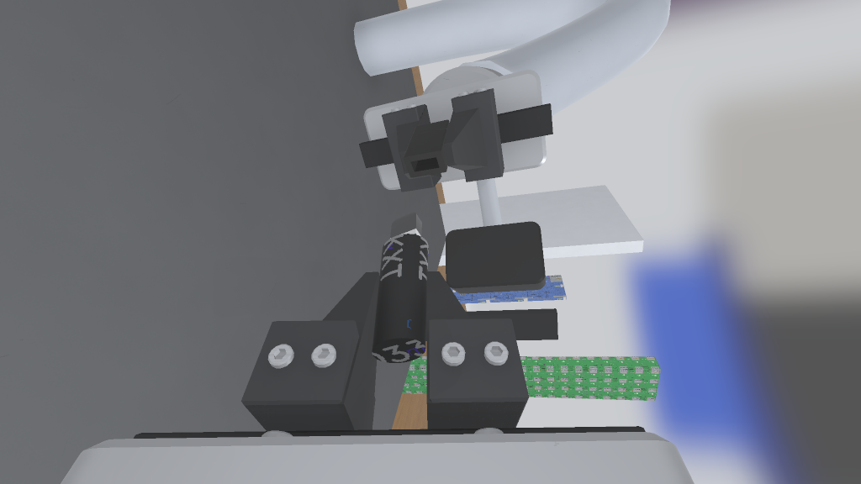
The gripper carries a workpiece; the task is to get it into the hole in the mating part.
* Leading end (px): (407, 218)
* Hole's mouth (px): (425, 164)
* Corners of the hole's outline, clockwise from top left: (410, 161), (436, 157), (439, 167), (414, 171)
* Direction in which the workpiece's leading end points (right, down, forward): [-0.01, -0.67, 0.74]
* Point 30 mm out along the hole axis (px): (409, 216)
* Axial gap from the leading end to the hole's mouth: 19 mm
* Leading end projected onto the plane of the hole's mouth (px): (416, 187)
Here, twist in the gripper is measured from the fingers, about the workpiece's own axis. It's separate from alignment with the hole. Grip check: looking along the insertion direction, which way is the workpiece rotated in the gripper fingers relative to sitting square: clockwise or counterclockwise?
Counterclockwise
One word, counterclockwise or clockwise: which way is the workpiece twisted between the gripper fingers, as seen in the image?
counterclockwise
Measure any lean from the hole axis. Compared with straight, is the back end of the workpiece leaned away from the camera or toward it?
Toward the camera
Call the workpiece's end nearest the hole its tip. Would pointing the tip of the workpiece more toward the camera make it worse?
No
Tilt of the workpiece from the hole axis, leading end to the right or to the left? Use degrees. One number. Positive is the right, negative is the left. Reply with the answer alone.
-8
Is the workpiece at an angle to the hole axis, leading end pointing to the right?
No
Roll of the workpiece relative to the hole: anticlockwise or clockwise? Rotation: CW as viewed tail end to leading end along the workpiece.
Anticlockwise
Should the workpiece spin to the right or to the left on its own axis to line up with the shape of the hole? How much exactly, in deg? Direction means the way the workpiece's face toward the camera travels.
Right, 10 deg
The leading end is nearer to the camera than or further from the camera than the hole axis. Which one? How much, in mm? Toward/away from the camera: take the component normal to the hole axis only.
Further, 11 mm
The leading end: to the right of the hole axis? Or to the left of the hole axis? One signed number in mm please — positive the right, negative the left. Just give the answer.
0
